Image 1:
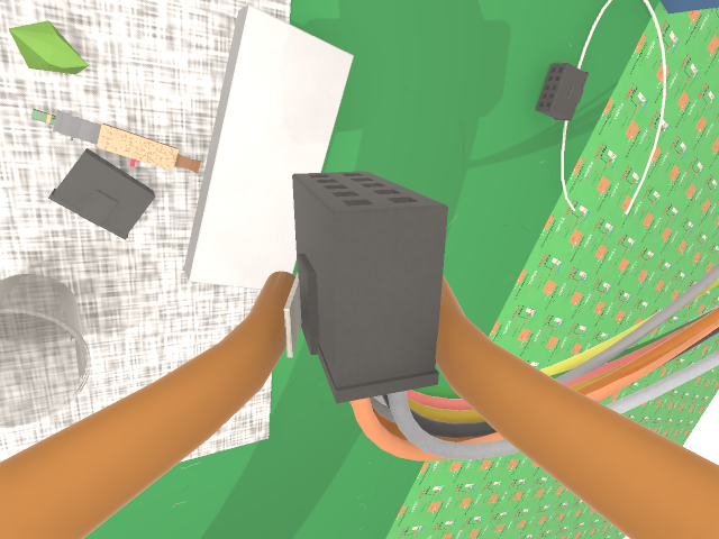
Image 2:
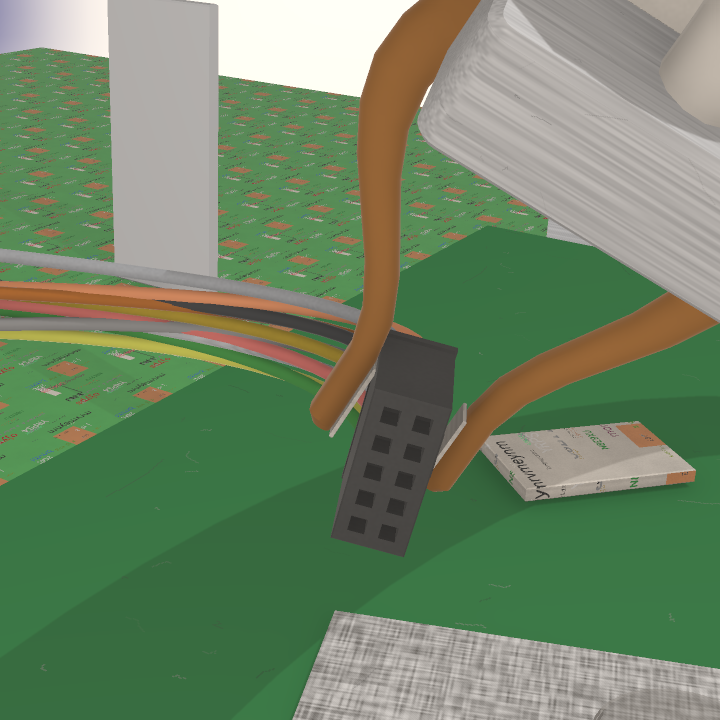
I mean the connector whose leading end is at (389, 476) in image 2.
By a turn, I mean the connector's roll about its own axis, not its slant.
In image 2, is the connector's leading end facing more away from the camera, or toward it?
Toward
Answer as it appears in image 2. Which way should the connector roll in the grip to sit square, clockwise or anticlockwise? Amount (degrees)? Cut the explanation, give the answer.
Clockwise, 16.2°
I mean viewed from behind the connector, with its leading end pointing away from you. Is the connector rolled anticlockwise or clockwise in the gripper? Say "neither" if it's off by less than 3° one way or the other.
Clockwise
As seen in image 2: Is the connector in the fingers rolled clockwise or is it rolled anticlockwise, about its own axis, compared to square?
Anticlockwise
